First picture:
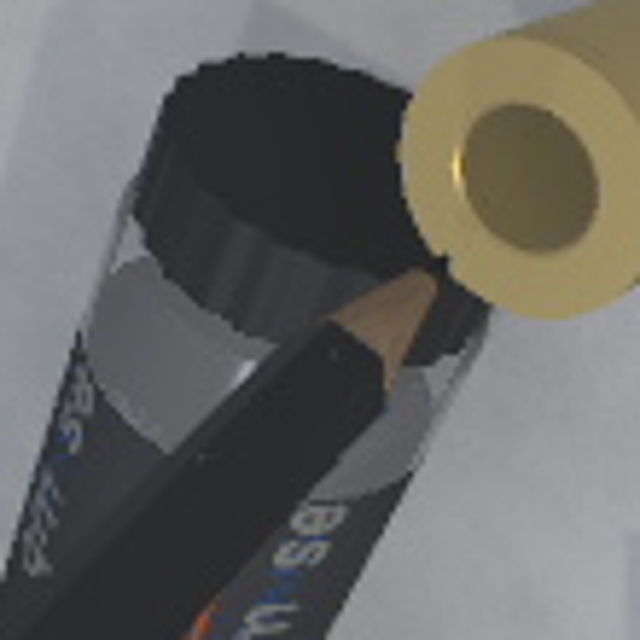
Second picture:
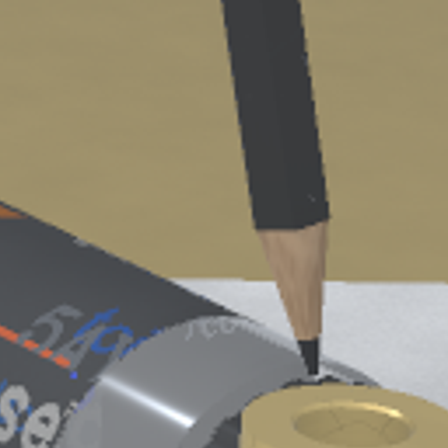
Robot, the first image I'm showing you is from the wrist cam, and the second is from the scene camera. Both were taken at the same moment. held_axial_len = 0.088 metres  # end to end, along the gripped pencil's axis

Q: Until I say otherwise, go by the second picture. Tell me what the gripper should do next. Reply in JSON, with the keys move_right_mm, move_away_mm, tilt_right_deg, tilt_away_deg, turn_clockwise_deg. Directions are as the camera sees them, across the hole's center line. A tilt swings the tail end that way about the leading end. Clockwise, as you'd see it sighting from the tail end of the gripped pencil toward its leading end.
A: {"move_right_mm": 4.4, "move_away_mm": -7.9, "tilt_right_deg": 11, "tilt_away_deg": 0, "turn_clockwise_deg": 0}
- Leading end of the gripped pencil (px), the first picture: x=446, y=258
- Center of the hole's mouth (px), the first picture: x=524, y=180
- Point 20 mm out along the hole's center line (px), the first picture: x=376, y=255
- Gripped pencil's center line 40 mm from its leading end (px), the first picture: x=158, y=559
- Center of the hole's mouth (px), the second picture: x=353, y=424
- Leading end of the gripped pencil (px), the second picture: x=313, y=374
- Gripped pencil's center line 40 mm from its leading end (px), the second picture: x=260, y=3
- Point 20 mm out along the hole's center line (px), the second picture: x=367, y=238
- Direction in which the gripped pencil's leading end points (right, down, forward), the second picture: [0.13, 0.95, 0.27]
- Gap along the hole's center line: 2 mm
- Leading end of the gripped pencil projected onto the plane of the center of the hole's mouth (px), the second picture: x=312, y=393
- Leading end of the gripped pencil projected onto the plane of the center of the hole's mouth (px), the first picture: x=460, y=251
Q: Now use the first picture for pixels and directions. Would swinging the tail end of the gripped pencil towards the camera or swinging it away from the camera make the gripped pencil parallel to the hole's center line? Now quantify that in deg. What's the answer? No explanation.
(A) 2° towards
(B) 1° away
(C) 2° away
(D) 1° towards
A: A
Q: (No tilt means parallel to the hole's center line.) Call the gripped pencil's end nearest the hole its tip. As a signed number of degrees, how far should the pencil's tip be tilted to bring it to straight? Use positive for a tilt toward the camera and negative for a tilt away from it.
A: -2°
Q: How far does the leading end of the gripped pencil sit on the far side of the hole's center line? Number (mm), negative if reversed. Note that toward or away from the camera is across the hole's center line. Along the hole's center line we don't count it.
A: 9
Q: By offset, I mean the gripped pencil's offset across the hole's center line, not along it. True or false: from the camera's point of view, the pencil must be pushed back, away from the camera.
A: False
